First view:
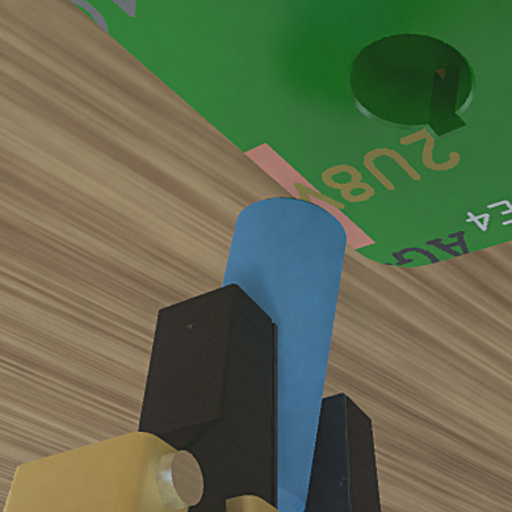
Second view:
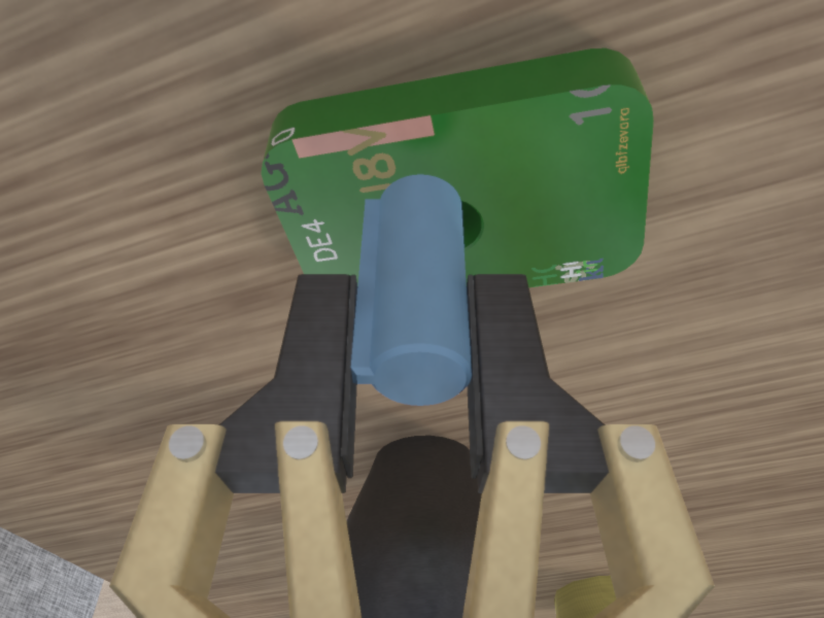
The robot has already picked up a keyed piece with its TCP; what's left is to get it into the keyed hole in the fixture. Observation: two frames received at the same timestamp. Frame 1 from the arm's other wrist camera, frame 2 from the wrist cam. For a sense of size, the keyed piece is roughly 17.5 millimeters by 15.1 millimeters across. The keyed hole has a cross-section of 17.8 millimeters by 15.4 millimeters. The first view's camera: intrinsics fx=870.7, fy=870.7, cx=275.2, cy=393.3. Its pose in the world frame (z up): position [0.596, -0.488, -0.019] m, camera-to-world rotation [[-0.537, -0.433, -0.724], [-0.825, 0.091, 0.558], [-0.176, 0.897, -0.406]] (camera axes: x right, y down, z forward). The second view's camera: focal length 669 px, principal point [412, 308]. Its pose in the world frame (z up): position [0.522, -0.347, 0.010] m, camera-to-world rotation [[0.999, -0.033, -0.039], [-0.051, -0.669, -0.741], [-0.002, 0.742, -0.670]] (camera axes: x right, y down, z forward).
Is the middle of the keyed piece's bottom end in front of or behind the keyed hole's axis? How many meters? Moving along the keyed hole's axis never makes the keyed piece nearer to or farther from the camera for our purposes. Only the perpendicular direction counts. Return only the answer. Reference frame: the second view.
in front, 0.0181 m
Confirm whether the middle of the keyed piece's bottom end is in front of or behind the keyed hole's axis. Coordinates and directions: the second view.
in front
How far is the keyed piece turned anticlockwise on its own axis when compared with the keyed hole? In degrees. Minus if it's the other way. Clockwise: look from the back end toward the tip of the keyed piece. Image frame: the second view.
-11.2
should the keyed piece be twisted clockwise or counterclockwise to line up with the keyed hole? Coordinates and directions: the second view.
counterclockwise
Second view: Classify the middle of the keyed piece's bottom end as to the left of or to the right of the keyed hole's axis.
left
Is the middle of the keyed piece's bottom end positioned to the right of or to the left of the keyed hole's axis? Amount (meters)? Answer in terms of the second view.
left, 0.0051 m
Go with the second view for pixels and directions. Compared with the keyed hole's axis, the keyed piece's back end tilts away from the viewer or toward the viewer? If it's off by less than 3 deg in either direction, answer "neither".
neither
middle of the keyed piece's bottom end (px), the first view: [291, 228]
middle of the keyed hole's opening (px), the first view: [409, 85]
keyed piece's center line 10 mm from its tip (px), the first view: [280, 291]
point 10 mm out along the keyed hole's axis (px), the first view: [400, 147]
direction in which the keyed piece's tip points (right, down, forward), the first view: [0.16, -0.90, 0.41]
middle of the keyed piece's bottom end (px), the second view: [420, 205]
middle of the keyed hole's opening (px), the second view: [446, 227]
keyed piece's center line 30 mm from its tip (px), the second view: [420, 330]
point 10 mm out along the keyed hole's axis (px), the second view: [448, 259]
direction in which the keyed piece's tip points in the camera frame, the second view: [0.01, -0.75, 0.66]
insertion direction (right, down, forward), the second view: [0.00, -0.74, 0.67]
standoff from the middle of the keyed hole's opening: 0.0142 m
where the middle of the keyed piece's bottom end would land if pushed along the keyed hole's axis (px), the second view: [419, 159]
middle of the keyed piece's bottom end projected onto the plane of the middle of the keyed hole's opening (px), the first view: [308, 146]
